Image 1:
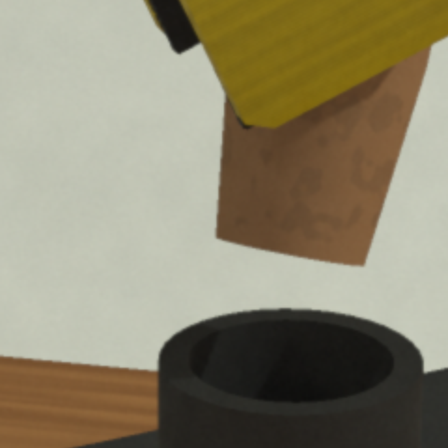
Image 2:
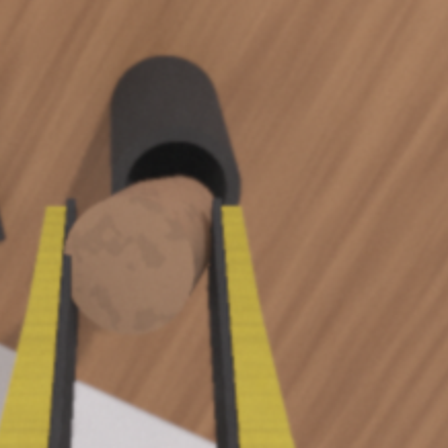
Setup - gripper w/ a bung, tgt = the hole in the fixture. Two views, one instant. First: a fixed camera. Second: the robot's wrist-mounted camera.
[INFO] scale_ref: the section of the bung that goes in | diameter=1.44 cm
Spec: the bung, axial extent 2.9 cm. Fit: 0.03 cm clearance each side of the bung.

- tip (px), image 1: (289, 251)
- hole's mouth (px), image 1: (291, 360)
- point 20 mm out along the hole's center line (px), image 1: (295, 101)
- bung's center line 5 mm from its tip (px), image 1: (302, 183)
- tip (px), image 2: (180, 216)
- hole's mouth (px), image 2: (176, 188)
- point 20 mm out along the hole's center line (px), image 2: (185, 255)
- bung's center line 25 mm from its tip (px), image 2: (136, 256)
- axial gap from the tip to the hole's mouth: 8.6 mm
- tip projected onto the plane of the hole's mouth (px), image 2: (176, 190)
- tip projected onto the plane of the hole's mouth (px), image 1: (288, 360)

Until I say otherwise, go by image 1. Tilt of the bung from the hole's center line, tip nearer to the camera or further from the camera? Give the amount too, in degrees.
nearer, 19°

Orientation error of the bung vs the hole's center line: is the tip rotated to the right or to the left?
left

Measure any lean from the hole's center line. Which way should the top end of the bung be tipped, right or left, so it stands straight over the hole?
It should be tipped left.

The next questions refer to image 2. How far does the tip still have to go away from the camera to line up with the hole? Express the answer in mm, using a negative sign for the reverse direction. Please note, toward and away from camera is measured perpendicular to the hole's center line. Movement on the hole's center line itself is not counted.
-0.2

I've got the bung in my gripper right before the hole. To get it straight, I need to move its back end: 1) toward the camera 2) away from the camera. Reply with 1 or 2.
2
